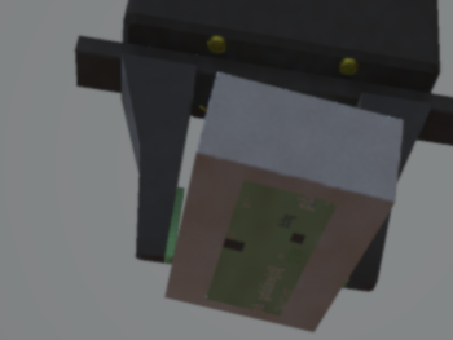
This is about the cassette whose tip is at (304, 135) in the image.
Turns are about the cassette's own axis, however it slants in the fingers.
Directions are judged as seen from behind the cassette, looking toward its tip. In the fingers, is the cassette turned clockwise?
No
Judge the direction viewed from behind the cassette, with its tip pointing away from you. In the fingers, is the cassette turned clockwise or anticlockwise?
Anticlockwise
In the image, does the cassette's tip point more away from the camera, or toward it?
Toward
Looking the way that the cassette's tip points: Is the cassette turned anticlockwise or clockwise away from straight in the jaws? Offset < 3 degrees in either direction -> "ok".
Anticlockwise
